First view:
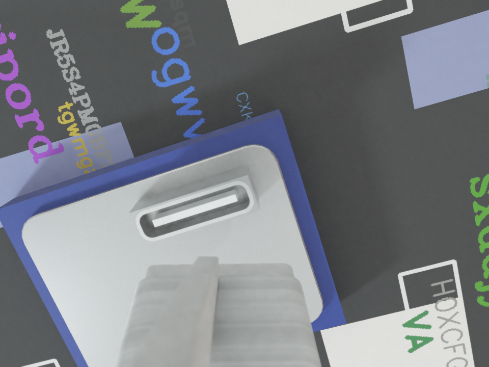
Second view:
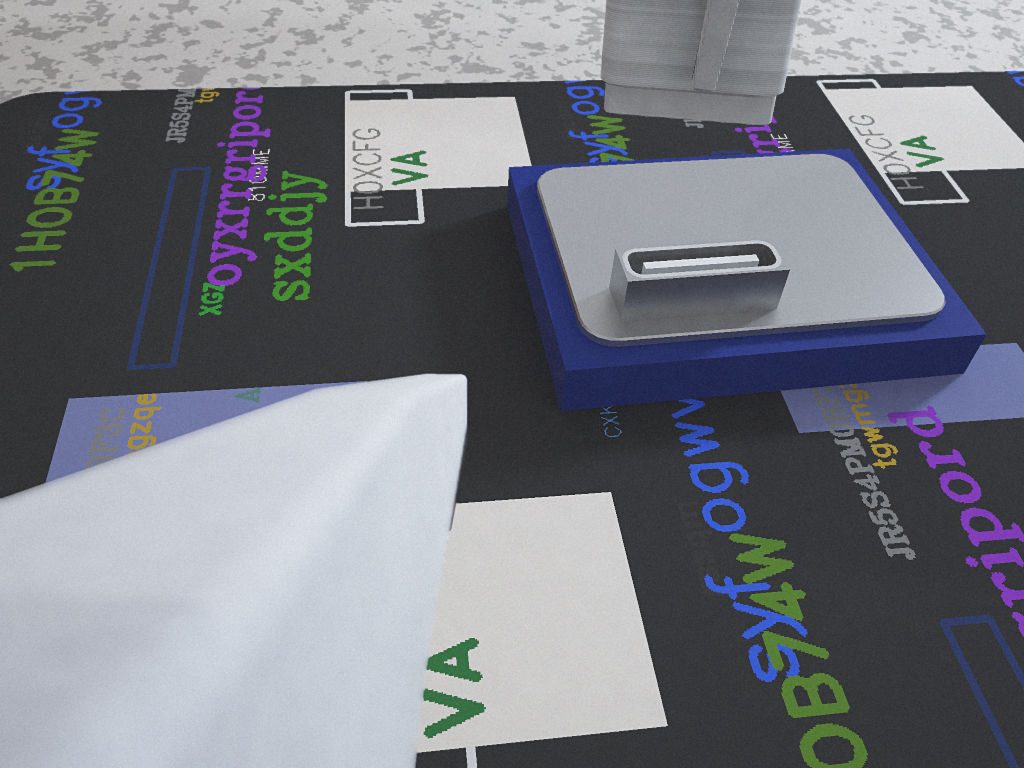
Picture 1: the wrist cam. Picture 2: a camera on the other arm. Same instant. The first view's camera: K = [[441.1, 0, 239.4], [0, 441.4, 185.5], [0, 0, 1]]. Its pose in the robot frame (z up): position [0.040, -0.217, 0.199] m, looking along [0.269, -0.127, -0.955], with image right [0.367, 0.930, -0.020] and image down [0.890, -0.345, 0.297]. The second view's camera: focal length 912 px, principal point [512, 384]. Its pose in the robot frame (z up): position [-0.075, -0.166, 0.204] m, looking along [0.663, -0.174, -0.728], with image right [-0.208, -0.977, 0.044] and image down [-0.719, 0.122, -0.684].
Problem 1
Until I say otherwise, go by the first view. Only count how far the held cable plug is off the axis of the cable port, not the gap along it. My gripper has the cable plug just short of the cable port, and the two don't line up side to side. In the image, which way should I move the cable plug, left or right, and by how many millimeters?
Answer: Left, 10.6 mm
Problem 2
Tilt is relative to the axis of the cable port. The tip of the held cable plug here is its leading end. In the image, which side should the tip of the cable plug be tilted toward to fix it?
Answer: Right
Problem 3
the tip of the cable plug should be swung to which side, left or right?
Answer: right
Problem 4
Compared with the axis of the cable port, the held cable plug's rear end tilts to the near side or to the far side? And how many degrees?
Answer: Far side, 9°
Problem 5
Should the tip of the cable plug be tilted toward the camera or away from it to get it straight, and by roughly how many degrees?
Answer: Away from the camera, 9°
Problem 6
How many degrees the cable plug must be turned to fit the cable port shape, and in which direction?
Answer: 19° counterclockwise
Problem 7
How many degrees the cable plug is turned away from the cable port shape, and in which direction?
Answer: 19° clockwise
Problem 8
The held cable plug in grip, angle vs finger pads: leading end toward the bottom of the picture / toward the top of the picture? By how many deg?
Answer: Up, 10°
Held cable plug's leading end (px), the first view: [219, 276]
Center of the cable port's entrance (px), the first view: [194, 211]
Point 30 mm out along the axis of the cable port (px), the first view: [179, 254]
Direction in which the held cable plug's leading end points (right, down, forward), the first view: [-0.03, -0.45, 0.89]
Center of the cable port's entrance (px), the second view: [702, 258]
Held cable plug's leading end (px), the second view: [686, 113]
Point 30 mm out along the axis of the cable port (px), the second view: [730, 147]
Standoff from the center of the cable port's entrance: 34.7 mm
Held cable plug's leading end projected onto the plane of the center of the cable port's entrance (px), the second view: [659, 244]
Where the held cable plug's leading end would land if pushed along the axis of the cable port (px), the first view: [226, 221]
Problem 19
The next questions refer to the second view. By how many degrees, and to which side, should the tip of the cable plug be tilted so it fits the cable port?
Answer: 4° to the left
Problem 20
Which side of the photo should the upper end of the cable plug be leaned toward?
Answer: The right.
